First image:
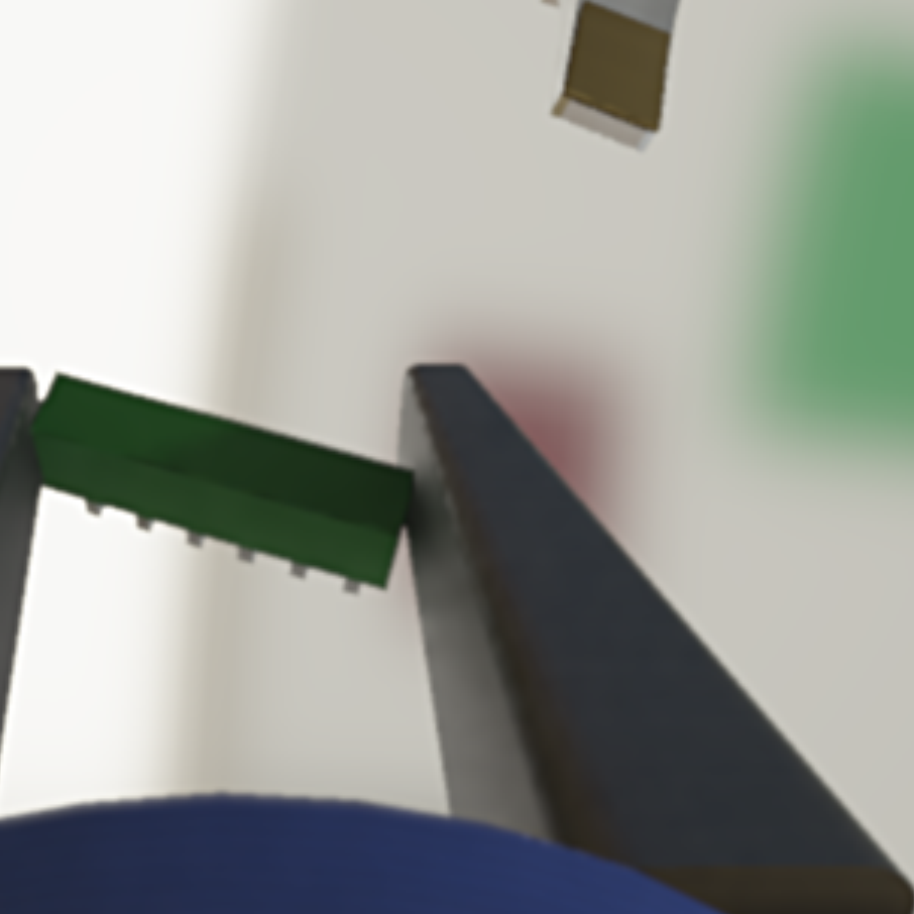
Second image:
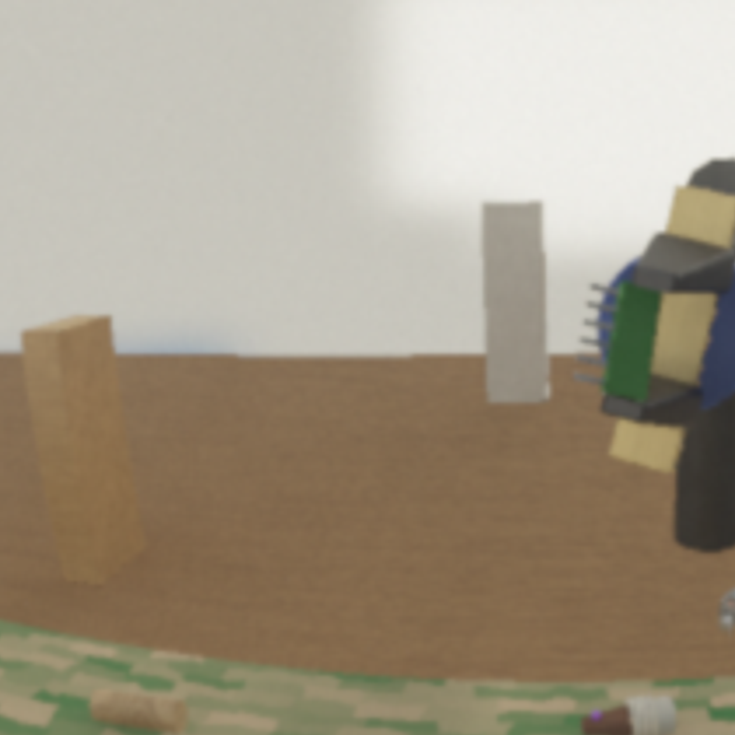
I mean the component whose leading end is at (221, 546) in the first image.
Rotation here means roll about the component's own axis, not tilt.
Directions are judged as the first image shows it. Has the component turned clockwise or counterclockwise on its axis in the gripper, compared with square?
clockwise

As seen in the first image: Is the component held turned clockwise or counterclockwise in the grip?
clockwise
